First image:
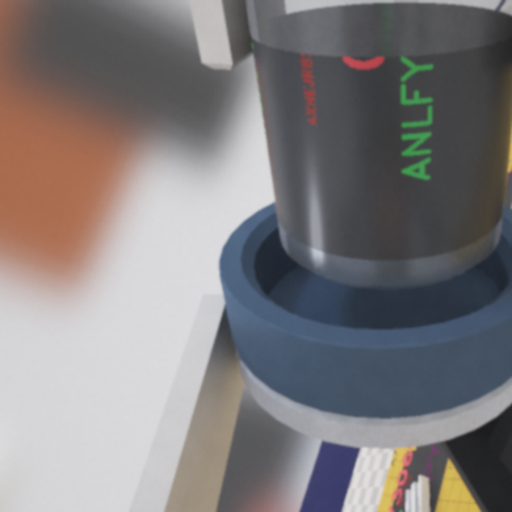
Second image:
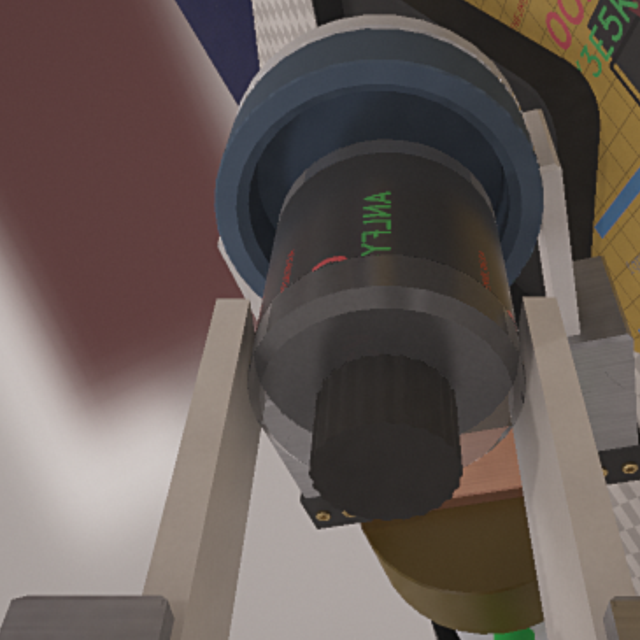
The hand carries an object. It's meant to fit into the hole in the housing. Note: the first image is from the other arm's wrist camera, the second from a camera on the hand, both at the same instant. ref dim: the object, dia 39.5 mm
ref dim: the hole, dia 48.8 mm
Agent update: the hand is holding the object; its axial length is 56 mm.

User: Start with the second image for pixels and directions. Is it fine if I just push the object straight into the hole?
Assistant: Yes. It's lined up and straight, so slide it straight in.
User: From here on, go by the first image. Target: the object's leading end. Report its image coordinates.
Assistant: (390, 234)
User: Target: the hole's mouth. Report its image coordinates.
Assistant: (383, 243)
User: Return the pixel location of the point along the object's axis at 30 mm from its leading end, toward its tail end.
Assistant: (387, 60)
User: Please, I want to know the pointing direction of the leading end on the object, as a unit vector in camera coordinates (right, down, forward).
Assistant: [0.03, 0.80, 0.60]
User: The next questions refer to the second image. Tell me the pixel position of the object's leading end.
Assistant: (386, 231)
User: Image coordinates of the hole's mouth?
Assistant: (378, 220)
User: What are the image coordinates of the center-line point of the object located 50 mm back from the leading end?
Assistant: (385, 440)
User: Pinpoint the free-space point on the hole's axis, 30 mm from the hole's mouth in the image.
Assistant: (378, 324)
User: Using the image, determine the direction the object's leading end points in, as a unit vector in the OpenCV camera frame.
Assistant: [0.02, -0.63, 0.78]
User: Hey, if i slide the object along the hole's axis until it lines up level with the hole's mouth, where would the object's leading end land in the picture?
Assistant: (386, 224)
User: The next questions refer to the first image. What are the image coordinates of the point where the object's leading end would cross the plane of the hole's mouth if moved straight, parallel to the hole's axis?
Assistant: (390, 246)
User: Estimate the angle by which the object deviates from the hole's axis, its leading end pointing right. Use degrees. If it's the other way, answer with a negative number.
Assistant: 1
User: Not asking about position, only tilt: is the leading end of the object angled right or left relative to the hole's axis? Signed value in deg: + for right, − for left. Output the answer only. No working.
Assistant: 1
